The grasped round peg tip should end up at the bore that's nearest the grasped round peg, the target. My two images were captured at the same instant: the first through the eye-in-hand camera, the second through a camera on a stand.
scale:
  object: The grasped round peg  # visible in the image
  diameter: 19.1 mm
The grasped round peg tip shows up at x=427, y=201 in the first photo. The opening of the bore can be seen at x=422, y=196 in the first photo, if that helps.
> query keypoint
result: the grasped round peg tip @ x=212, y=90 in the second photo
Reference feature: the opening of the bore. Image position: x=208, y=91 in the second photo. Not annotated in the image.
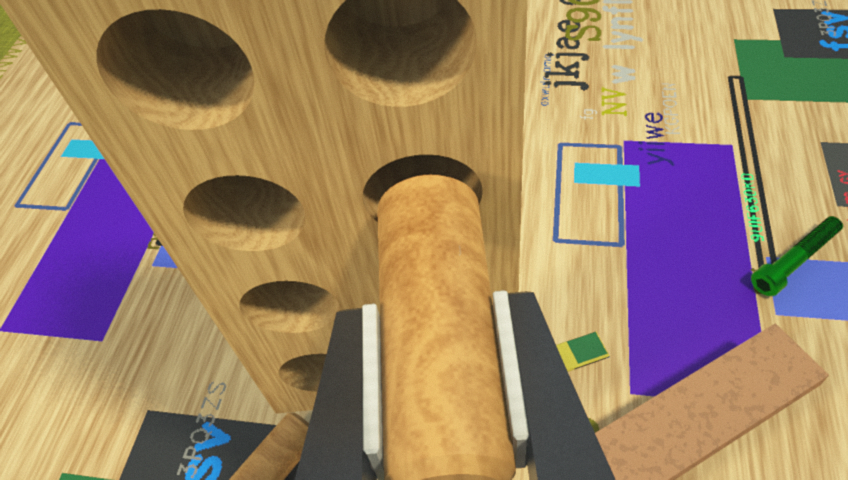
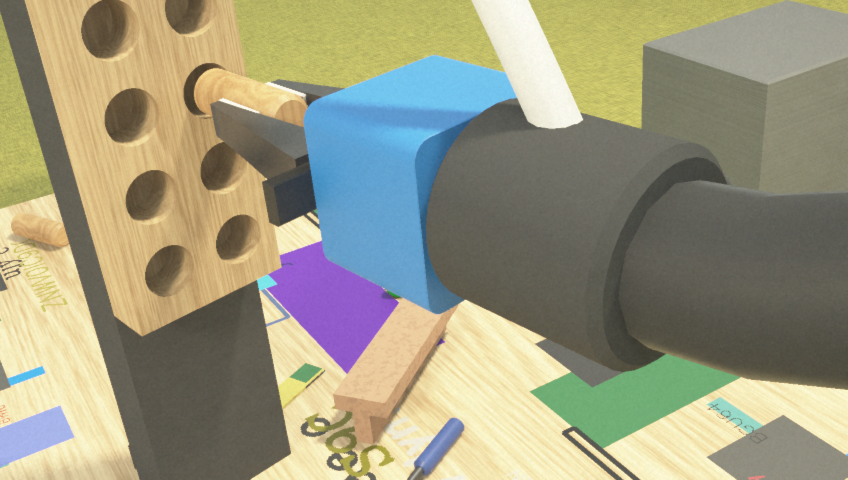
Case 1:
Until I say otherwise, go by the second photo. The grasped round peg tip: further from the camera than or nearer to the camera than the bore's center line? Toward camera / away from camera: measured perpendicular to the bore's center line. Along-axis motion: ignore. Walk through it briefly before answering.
The second photo: tip at x=212, y=90, bore at x=208, y=91
The first photo: tip at x=427, y=201, bore at x=422, y=196
Let g be the gap along the axis, d the offset away from the second photo's camera, and s the offset downward in the second photo
s ≈ -0.5 mm
In the second photo it looks 1.3 mm out along the axis: 0.55 g + 0.83 d = 1.3
In the first photo it looks 0.8 mm across the axis (right is positive): 0.85 d - 0.53 s = 0.8
Solving: g = 1.4 mm, d = 0.6 mm
=> further
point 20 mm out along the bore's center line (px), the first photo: x=429, y=283
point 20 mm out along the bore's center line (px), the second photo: x=235, y=101
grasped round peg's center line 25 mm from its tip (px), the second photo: x=246, y=103
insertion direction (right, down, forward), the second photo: [-0.68, -0.30, 0.67]
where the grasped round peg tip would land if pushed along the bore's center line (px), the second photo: x=210, y=90
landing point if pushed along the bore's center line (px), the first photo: x=427, y=196
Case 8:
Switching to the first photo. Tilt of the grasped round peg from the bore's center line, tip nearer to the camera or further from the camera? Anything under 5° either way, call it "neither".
neither
